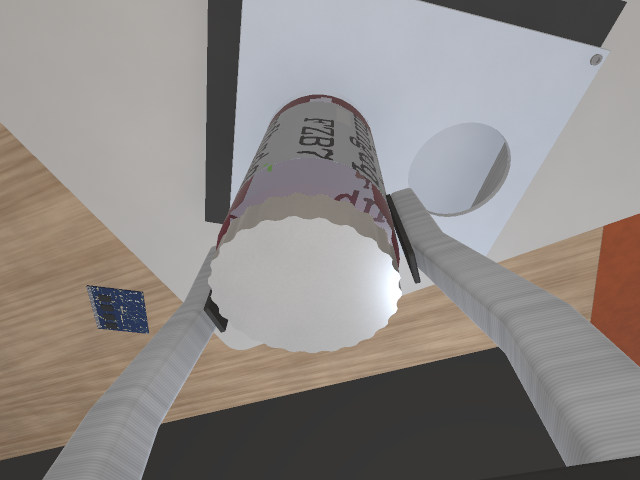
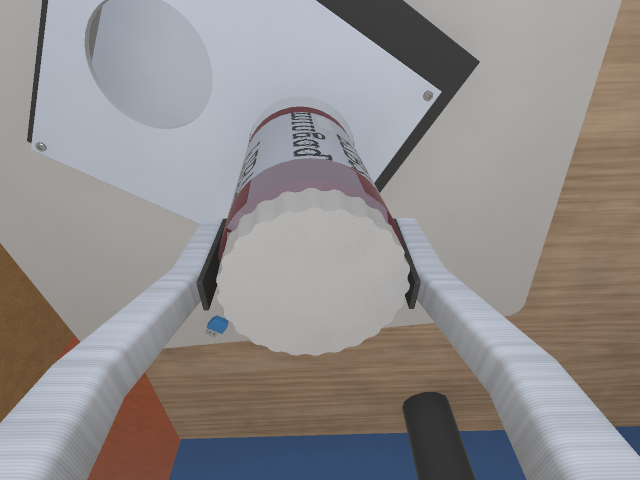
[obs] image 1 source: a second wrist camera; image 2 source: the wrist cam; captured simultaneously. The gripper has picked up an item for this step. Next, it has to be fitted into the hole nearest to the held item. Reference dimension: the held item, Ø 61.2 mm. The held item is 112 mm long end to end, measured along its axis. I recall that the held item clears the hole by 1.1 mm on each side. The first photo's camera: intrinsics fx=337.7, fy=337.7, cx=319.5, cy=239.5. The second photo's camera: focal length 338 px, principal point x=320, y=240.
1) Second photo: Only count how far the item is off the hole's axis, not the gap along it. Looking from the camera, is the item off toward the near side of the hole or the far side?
Far side
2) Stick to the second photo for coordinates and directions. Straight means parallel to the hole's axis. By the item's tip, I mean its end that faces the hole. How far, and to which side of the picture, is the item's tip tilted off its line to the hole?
4° to the left
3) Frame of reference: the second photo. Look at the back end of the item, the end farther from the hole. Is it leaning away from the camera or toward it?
Toward it
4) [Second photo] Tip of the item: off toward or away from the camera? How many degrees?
Away, 2°
